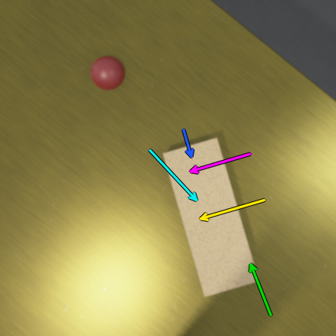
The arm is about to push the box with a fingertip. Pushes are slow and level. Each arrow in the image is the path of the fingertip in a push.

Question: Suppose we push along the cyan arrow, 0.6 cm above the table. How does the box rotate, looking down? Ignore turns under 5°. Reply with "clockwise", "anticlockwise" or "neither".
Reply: clockwise
